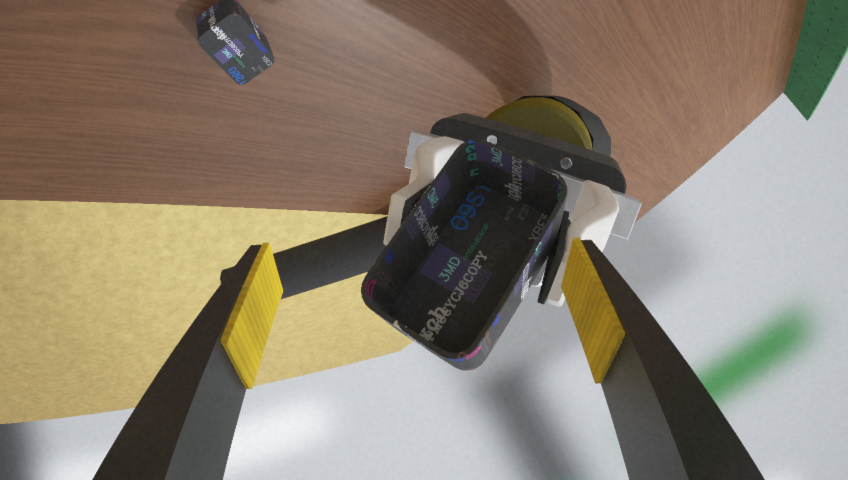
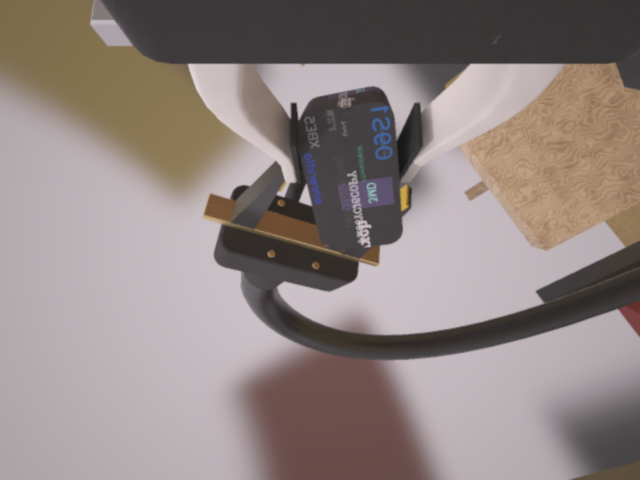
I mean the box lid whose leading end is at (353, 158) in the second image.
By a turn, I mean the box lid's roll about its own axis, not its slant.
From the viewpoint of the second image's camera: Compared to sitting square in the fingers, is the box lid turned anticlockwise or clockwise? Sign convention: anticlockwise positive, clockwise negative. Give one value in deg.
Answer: 11.3
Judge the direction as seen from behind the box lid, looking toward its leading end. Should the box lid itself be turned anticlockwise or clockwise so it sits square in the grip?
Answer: clockwise
